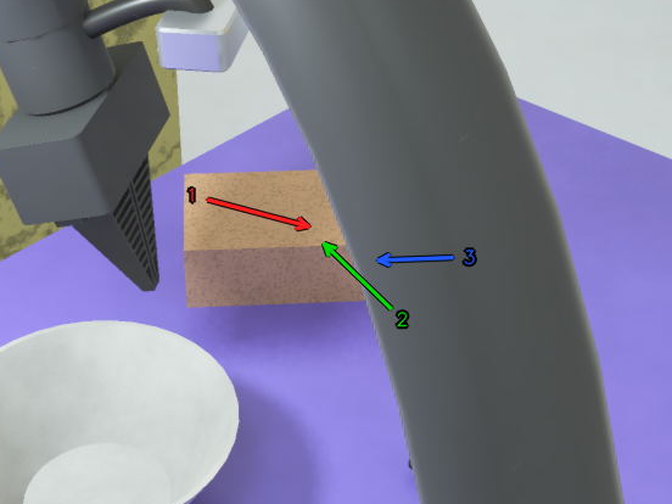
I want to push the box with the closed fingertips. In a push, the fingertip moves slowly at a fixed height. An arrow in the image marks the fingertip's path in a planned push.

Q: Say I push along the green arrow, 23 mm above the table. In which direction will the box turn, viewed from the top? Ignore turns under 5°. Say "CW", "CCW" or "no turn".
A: CCW
